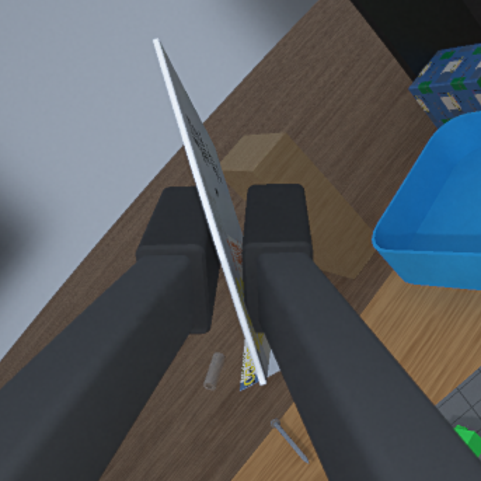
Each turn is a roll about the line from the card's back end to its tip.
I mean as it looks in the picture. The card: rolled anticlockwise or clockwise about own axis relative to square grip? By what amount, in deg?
anticlockwise, 17°

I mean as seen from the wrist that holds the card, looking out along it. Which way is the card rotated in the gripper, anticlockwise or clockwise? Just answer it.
anticlockwise

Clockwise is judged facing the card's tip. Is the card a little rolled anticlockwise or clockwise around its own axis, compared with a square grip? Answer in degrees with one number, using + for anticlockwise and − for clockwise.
-17
